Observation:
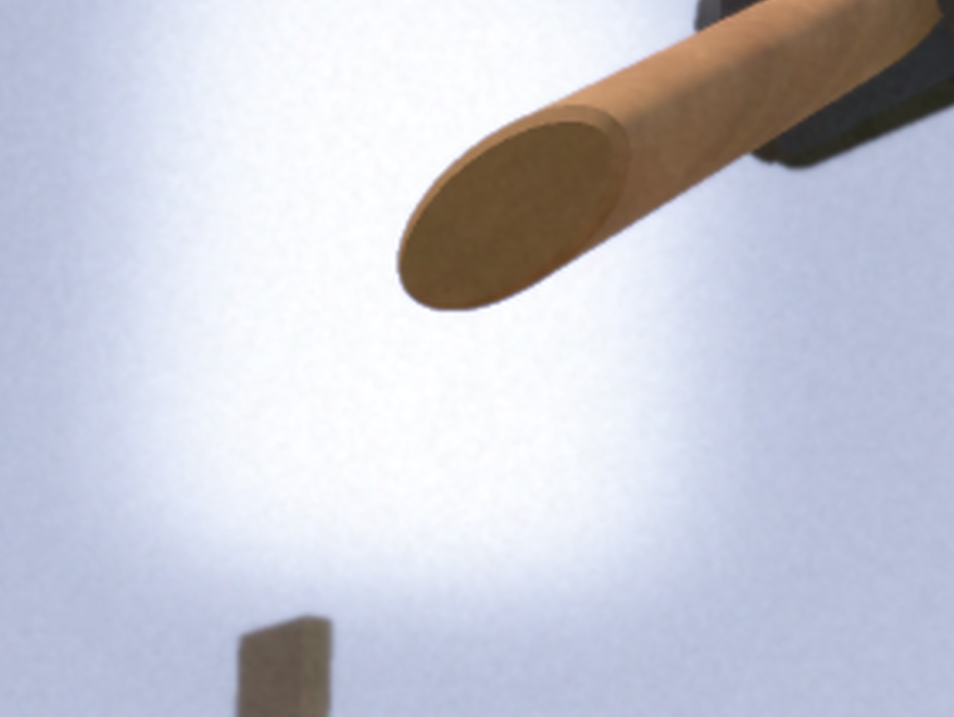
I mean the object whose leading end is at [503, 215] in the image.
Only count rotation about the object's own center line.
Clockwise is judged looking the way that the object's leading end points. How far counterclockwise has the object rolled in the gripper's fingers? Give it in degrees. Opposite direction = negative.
-10.6

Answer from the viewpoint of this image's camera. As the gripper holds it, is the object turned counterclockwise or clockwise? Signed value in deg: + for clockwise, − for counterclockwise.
-10.6

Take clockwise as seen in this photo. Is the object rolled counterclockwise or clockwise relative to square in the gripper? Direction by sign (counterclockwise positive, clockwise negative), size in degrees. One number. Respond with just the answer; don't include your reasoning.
10.6

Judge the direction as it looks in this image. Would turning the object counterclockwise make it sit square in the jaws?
No
